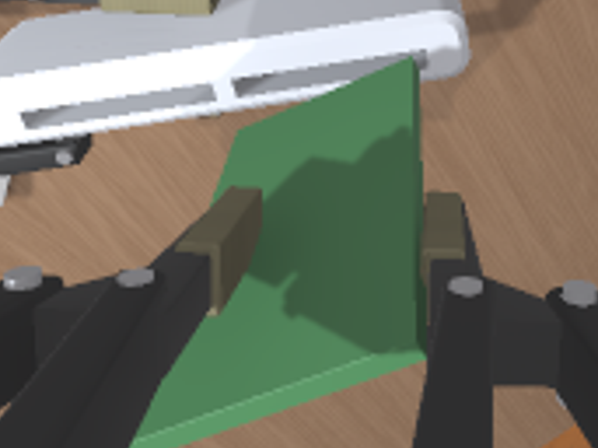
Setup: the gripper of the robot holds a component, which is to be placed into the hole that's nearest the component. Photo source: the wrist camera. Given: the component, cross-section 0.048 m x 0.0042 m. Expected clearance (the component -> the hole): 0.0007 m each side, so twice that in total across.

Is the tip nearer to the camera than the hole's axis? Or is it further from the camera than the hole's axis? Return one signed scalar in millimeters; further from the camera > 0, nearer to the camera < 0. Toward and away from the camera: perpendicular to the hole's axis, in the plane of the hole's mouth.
3
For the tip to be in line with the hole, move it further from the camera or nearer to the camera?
nearer
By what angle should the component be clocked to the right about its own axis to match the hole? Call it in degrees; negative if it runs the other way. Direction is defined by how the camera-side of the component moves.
16.5
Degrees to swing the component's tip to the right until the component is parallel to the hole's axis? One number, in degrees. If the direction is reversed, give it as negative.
-1.3
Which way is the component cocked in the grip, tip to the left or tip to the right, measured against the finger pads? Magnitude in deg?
left, 2.7 degrees
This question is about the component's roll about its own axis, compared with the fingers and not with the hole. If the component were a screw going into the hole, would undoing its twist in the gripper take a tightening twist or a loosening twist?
It would take a tightening twist of 25.9 degrees.
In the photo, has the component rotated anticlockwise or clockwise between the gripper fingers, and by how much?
It has rotated 25.9° anticlockwise between the fingers.
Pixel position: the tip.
(326, 100)
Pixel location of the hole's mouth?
(330, 73)
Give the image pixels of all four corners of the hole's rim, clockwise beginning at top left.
(230, 79), (425, 48), (429, 68), (236, 98)
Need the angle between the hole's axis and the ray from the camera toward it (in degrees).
27.4 degrees
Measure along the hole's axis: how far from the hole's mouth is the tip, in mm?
8 mm
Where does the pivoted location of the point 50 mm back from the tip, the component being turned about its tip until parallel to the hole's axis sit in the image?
(308, 231)
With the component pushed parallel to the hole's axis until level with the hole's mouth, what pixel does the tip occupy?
(328, 85)
